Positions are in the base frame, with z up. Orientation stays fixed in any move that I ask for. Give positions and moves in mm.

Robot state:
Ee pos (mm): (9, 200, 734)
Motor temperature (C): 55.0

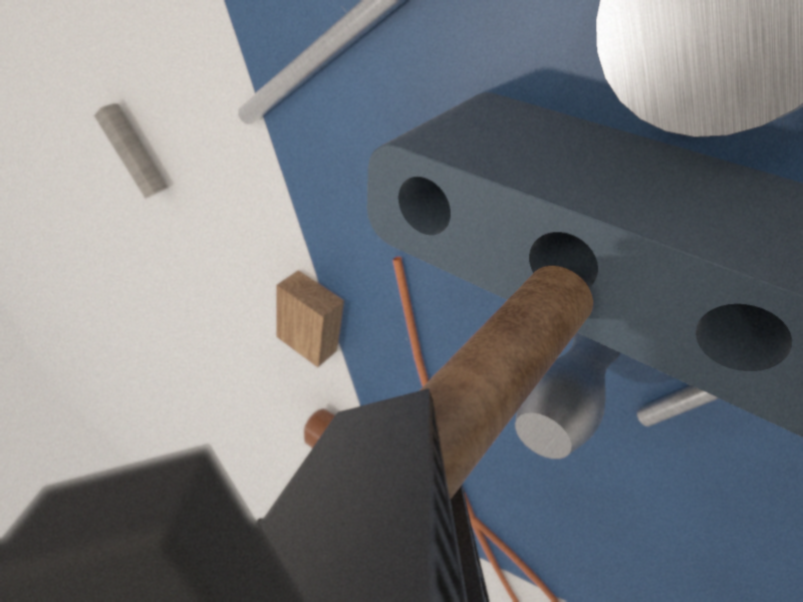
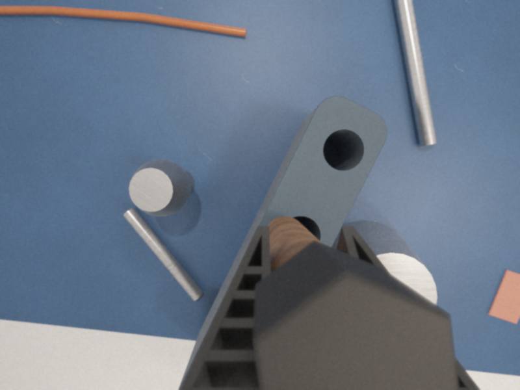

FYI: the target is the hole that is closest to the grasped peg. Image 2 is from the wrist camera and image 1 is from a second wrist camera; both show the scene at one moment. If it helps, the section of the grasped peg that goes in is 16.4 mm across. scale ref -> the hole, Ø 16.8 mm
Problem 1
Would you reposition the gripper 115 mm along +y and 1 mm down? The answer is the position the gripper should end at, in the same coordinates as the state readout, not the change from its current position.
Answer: (9, 315, 733)
